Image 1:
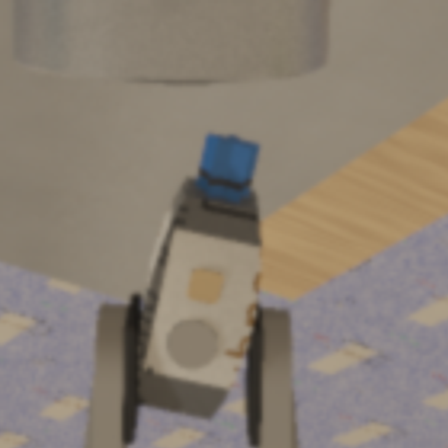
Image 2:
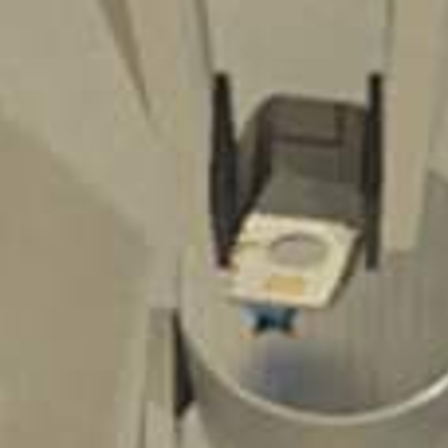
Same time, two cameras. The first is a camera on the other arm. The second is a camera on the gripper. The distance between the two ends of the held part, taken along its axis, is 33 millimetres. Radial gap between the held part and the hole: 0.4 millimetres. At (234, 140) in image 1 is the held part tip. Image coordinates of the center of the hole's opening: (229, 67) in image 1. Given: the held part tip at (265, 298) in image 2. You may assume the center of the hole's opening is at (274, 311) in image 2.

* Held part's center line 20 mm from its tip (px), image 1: (198, 300)
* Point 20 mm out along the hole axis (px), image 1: (225, 232)
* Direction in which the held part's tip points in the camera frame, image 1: [0.20, -0.96, -0.17]
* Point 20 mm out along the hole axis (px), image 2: (268, 225)
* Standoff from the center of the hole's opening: 8.2 mm
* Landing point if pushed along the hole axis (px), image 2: (267, 330)
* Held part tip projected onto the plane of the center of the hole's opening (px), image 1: (235, 70)

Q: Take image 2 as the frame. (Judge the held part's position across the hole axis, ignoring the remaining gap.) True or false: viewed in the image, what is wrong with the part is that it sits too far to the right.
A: False

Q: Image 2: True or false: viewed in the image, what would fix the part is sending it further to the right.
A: True

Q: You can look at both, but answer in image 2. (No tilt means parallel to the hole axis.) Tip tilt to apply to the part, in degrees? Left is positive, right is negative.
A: -11°

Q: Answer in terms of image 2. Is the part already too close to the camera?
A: Yes

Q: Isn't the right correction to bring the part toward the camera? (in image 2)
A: No

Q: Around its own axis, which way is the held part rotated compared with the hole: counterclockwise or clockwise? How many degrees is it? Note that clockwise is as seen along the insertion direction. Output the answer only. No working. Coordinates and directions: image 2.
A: 0°

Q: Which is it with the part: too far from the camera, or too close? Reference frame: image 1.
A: Too close to the camera, 2.5 mm.

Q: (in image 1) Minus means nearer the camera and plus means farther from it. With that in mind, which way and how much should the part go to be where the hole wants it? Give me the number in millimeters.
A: +2.5 mm

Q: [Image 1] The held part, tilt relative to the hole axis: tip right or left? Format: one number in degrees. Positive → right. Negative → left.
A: +11

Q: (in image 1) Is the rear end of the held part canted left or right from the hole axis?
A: Left
